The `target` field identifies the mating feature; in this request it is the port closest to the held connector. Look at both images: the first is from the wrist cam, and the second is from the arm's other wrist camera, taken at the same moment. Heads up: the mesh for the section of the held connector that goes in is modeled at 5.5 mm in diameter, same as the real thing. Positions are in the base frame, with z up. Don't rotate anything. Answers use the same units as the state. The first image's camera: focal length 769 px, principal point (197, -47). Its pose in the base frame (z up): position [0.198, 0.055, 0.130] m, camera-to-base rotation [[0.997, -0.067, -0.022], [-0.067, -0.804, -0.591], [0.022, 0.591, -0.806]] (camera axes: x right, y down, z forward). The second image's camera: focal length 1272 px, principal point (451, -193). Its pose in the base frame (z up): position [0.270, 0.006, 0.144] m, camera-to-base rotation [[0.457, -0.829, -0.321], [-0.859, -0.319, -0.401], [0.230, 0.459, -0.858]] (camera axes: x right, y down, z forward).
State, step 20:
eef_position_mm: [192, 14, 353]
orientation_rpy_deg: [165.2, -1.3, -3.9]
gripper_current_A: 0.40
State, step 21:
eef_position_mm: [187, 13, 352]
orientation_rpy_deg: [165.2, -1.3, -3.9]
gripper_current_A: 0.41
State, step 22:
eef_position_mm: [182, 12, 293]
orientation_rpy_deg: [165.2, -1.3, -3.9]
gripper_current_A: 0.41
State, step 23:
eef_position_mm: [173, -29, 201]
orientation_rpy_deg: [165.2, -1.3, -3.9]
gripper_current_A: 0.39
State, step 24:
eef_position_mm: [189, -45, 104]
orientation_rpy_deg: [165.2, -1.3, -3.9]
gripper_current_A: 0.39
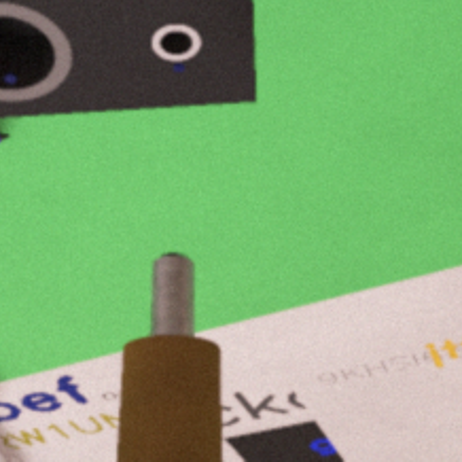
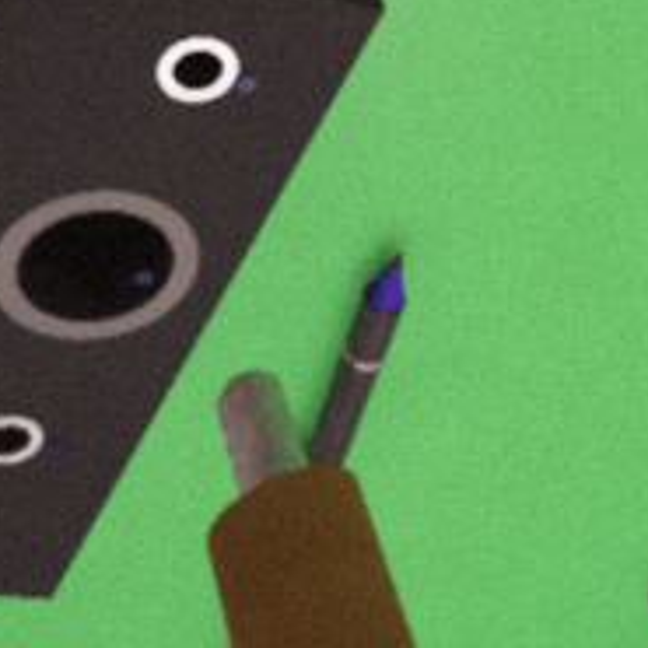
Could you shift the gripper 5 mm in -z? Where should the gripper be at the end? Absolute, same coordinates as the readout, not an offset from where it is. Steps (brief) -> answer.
Now at [189, -45, 104]
Move by [0, 0, -5]
x: 189 + 0 = 189
y: -45 + 0 = -45
z: 104 - 5 = 99
=> [189, -45, 99]
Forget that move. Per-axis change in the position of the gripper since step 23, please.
[16, -16, -97]
